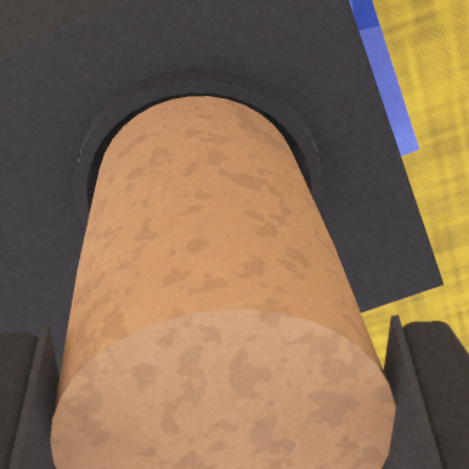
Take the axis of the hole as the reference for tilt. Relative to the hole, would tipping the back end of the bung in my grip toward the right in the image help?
No
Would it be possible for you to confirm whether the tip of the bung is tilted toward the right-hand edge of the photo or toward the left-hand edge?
It is tilted toward the left-hand edge.
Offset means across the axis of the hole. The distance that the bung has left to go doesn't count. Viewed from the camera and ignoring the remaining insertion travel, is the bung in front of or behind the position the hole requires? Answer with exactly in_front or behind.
in_front
